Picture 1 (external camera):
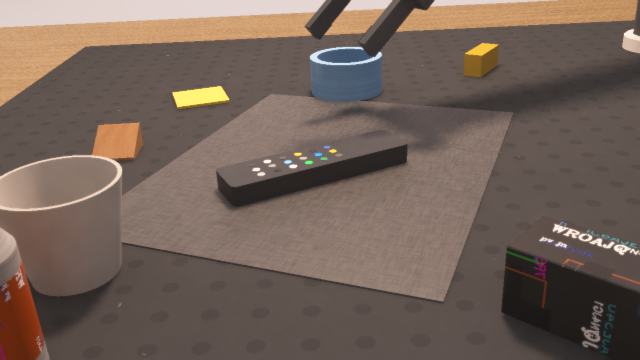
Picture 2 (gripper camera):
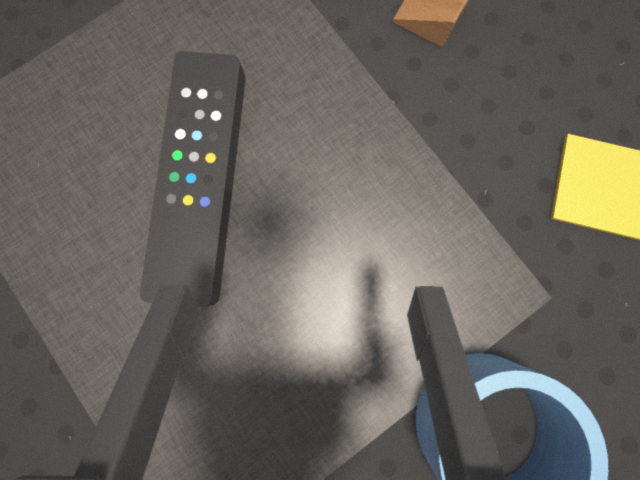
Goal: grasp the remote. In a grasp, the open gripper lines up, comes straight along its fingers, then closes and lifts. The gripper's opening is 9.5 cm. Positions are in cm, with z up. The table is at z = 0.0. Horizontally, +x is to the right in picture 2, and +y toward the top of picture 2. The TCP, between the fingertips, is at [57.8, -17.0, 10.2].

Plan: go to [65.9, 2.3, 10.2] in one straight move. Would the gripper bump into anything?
No
